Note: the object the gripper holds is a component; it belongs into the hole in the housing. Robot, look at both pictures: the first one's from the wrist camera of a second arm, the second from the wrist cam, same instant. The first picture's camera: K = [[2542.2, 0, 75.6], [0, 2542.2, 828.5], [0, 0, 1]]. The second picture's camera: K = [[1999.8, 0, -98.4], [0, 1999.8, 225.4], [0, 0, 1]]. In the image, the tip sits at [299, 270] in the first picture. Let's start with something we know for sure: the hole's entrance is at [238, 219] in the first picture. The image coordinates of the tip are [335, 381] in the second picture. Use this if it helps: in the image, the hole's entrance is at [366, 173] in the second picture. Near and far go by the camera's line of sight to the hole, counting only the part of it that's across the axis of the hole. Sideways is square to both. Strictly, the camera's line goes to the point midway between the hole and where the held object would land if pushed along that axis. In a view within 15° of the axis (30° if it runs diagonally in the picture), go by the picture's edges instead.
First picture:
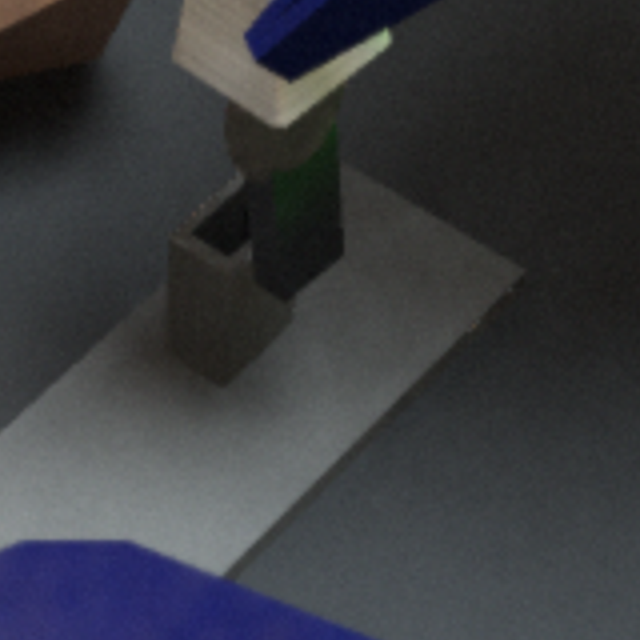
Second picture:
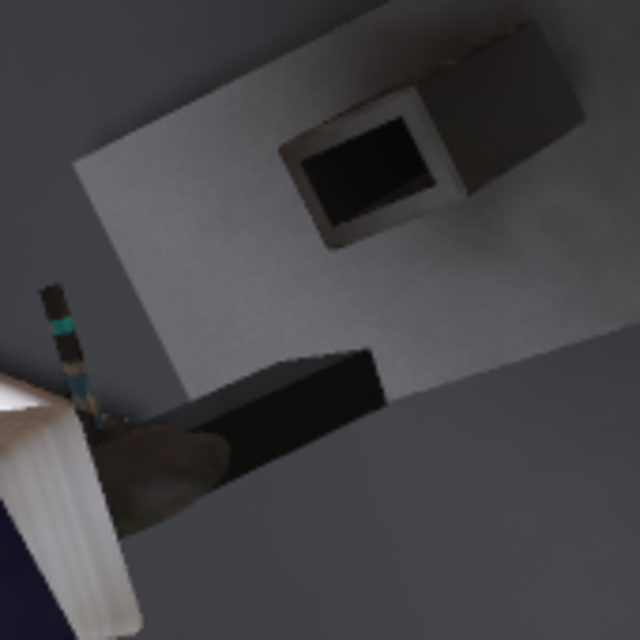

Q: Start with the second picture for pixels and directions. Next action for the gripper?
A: Swing the component's rear end 6.6° down in the image and 3.7° toward the camera, pivoting on its tip. Turn it 7.2° counterclockwise, as seen from its rear end. Shift the component 10.3 mm up in the image and 7.3 mm toward the camera. Then guide it straight in.

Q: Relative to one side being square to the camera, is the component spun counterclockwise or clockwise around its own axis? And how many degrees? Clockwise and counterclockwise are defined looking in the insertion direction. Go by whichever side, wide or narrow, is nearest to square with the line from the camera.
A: clockwise, 12.7°
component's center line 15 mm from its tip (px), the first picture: [290, 153]
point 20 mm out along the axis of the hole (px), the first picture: [250, 62]
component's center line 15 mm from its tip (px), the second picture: [178, 454]
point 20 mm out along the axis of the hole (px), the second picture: [186, 277]
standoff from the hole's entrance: 5.5 mm
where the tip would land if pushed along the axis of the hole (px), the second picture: [379, 350]
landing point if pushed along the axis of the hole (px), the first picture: [295, 310]

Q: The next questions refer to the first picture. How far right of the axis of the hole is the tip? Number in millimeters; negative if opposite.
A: +6.3

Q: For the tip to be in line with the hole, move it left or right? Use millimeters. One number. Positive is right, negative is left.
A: -6.3
